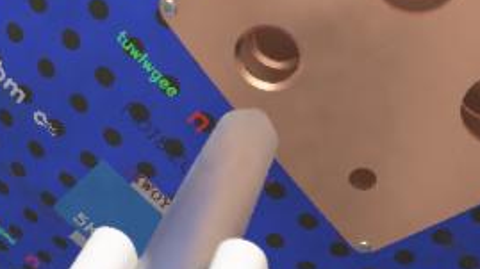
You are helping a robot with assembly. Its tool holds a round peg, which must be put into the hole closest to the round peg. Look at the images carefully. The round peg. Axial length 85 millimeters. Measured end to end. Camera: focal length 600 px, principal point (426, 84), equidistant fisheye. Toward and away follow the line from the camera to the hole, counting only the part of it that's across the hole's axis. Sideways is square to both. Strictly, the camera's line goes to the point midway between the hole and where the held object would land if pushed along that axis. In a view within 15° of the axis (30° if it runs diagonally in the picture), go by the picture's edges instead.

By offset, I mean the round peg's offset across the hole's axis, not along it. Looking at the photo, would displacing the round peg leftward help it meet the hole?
Yes
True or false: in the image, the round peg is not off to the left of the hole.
True
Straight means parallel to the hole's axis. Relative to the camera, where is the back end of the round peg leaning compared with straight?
Toward the camera
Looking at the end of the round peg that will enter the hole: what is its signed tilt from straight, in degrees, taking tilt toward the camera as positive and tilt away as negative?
-2°
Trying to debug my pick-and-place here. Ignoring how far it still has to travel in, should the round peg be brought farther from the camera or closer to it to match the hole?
Closer
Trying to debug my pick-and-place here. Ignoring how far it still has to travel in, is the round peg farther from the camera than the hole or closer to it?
Farther
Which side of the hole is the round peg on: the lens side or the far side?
the far side
